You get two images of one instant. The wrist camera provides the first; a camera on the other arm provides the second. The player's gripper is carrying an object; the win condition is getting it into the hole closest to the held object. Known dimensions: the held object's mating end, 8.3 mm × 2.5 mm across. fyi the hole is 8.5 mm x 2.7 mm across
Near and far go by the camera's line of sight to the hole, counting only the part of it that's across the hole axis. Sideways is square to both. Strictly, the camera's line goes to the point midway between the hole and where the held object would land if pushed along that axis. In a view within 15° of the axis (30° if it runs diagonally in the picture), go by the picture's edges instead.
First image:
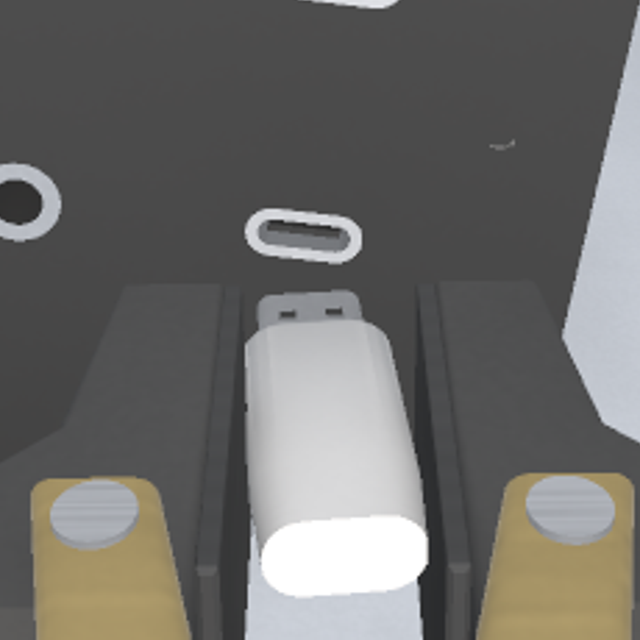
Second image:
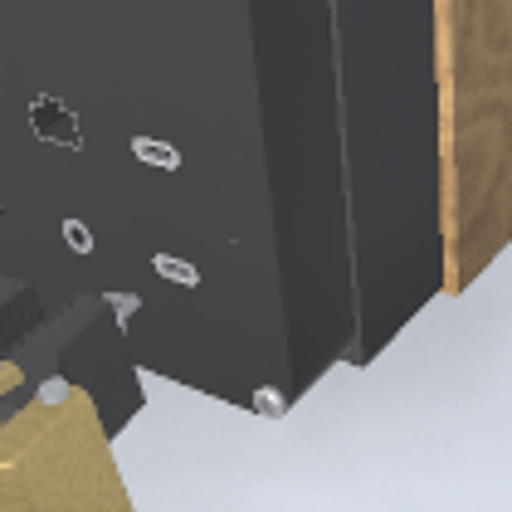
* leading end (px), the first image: (308, 304)
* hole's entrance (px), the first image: (303, 235)
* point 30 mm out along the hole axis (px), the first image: (300, 456)
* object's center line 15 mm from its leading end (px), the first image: (324, 418)
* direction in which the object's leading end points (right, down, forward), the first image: [-0.09, -0.33, 0.94]
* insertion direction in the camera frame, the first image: [0.00, -0.36, 0.93]
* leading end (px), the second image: (123, 298)
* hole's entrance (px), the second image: (175, 269)
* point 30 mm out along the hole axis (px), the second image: (70, 355)
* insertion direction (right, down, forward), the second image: [0.51, -0.53, 0.68]
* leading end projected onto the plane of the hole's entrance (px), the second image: (174, 258)
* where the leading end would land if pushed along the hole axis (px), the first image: (308, 211)
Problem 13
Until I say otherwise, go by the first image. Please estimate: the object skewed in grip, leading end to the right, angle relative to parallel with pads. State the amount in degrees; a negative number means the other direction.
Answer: -5
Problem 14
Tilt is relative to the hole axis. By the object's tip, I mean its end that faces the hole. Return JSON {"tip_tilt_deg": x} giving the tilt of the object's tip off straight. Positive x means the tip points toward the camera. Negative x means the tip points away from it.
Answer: {"tip_tilt_deg": -2}
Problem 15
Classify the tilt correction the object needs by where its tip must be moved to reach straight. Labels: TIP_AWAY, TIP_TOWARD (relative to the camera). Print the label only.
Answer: TIP_TOWARD
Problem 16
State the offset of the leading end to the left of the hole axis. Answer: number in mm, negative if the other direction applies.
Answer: 0
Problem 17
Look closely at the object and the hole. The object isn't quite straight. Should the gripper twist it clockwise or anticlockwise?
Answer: clockwise
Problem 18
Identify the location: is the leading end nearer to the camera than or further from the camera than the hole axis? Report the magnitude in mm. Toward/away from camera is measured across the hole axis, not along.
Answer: 3 mm nearer
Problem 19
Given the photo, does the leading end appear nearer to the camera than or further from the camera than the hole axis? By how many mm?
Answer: 3 mm nearer
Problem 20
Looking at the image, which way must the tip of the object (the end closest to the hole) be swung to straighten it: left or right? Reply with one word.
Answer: right
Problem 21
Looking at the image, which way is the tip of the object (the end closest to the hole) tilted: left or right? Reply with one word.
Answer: left
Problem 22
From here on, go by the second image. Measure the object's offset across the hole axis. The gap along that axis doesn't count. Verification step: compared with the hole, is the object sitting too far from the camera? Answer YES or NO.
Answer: NO
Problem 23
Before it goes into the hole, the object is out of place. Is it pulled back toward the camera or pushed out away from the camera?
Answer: Pulled back
